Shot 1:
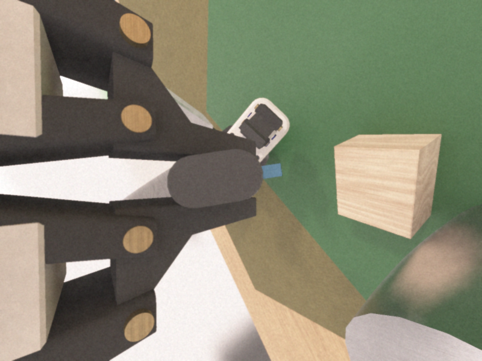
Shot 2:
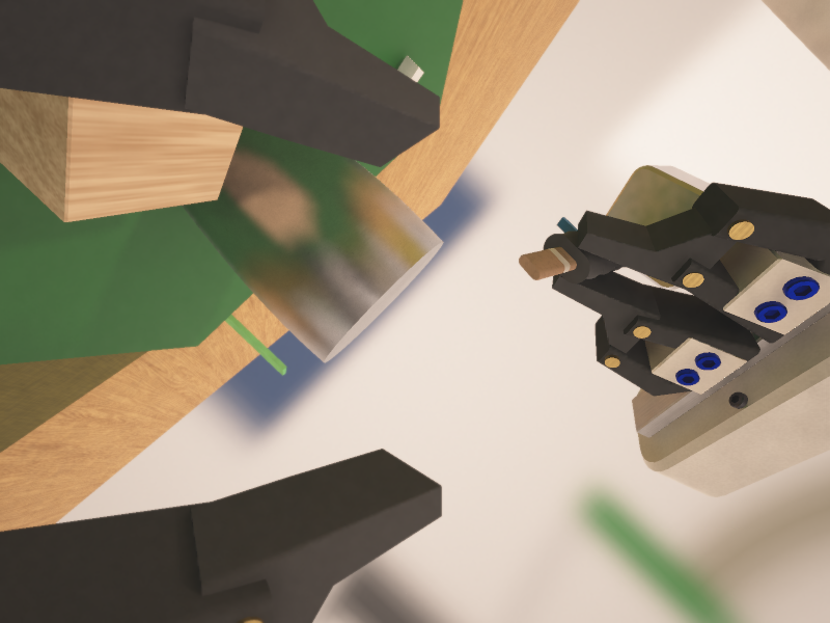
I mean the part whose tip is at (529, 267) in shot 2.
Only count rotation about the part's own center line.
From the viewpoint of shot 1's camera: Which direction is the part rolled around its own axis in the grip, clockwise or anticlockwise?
Anticlockwise
